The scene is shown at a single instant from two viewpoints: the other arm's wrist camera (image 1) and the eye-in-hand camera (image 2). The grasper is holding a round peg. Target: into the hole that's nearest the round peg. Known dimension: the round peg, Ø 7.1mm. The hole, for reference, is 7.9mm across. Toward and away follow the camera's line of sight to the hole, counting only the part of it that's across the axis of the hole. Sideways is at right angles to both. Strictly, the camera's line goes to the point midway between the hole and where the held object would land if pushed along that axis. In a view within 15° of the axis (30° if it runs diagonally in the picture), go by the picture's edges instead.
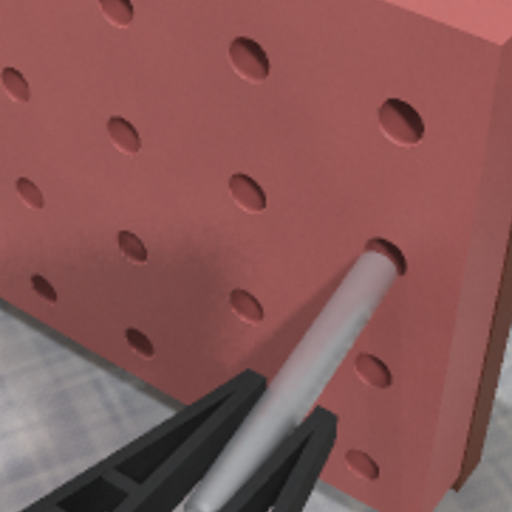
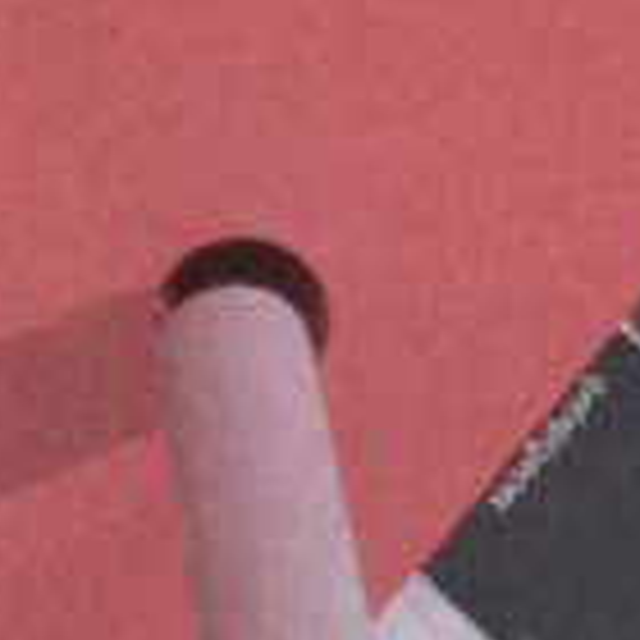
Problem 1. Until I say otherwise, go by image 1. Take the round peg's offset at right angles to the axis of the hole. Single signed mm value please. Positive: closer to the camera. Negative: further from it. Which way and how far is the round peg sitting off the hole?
-0.6
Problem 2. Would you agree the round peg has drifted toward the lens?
No
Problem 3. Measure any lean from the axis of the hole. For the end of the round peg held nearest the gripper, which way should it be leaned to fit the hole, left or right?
left
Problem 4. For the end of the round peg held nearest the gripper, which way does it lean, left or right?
right
